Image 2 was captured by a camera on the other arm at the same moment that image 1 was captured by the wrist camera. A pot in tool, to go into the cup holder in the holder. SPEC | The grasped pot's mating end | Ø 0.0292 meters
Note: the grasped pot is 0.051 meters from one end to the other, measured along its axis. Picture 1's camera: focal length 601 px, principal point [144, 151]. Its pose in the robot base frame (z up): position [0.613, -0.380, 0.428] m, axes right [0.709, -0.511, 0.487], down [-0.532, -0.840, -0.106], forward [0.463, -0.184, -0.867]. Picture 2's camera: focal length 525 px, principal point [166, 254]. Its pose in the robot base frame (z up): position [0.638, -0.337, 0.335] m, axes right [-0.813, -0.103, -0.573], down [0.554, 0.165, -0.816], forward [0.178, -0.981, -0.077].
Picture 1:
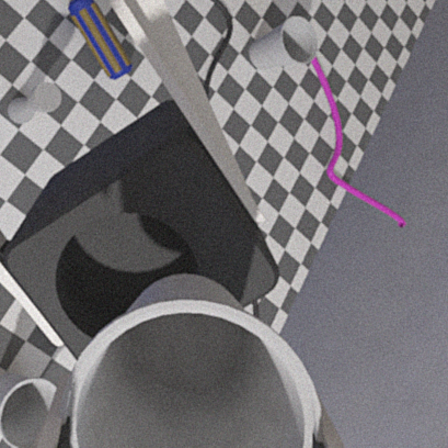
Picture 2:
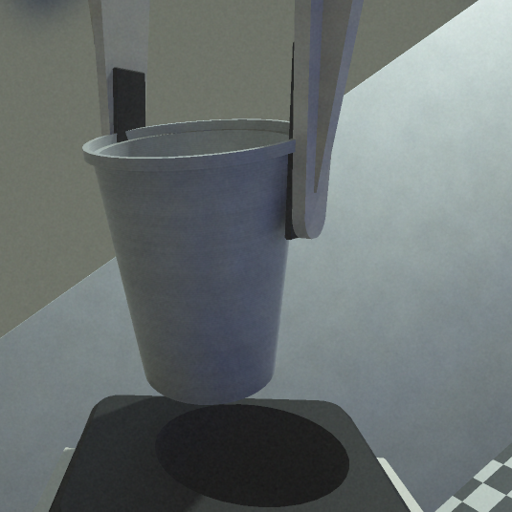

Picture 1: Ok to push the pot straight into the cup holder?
No. Swing the pot's back end 2° to the right and 13° away from the viewer, pivoting on its tip. Shift the pot 15 mm to the left and 8 mm toward the viewer. Then guide it straight in.
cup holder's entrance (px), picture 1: [127, 282]
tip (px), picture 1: [186, 333]
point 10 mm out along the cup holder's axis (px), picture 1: [125, 300]
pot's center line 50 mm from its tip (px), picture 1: [189, 429]
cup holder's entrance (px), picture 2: [249, 446]
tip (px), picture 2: [209, 364]
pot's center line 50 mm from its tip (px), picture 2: [194, 140]
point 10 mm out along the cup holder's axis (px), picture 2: [251, 399]
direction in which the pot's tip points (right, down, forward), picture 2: [0.09, 0.93, 0.36]
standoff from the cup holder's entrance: 11 mm
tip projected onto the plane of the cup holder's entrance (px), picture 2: [208, 410]
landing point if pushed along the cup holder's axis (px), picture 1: [184, 311]
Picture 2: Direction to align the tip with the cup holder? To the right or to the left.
right
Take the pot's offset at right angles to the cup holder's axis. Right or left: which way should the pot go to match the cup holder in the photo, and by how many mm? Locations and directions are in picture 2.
Right, 9 mm
